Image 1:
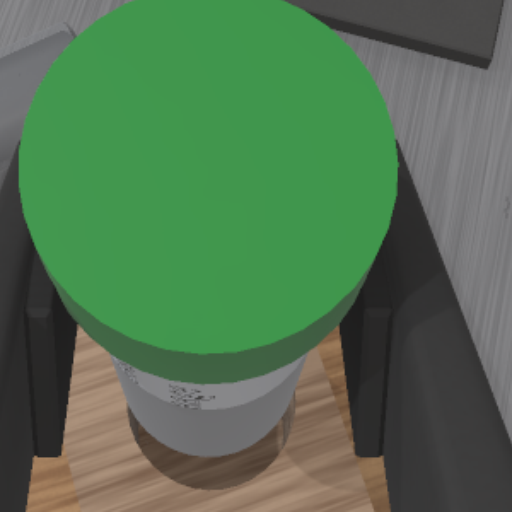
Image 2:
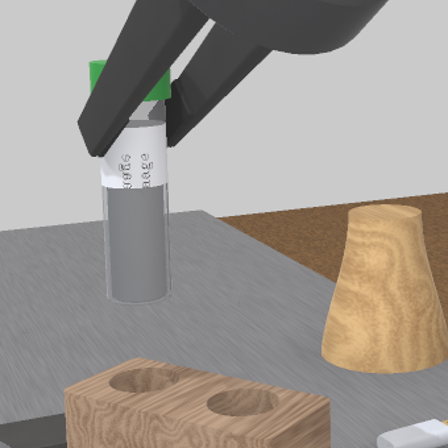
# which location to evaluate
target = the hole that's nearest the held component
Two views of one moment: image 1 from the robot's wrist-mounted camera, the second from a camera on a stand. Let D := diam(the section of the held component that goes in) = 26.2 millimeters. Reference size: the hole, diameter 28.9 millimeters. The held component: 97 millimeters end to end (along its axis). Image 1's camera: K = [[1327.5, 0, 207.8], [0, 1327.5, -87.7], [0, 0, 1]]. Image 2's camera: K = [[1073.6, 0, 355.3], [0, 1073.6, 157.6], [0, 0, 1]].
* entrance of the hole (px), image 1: (211, 398)
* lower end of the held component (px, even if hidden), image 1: (208, 362)
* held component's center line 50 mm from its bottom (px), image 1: (208, 285)
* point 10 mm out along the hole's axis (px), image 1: (211, 389)
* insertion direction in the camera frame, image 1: [0.00, 0.47, 0.88]
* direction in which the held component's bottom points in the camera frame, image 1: [0.00, 0.47, 0.88]
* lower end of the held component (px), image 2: (139, 297)
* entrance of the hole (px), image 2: (144, 379)
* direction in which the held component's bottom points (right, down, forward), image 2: [0.01, 0.99, 0.16]
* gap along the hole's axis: 35.4 mm
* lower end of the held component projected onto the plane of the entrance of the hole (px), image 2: (143, 380)
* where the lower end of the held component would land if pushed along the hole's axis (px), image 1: (208, 398)
